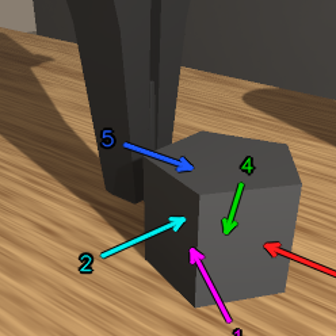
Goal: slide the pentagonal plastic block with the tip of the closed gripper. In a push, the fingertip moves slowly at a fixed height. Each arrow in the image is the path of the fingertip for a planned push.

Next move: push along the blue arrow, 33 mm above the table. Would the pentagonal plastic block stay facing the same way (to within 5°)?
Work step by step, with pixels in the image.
The push goes from (125, 144) to (190, 167).
In the image, it goes mostly right.
The center of mass is at (222, 214). Projected to the push's height, it's at (225, 180).
The push's line passes through the center of mass.
Pushing right, through the center of mass, slides it with almost no turn.
Answer: Yes
